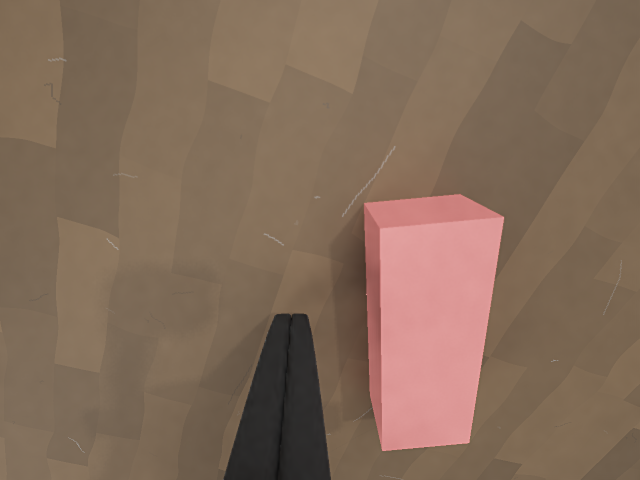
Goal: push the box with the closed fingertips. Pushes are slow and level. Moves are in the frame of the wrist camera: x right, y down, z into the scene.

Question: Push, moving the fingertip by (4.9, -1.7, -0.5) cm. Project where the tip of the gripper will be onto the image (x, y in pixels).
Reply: (420, 277)

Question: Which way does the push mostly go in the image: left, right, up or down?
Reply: right

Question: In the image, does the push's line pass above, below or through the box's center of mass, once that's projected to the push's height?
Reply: Above it

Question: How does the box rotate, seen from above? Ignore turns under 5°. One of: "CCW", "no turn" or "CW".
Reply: CW

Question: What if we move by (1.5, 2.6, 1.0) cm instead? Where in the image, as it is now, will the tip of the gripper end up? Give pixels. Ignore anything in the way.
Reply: (328, 371)
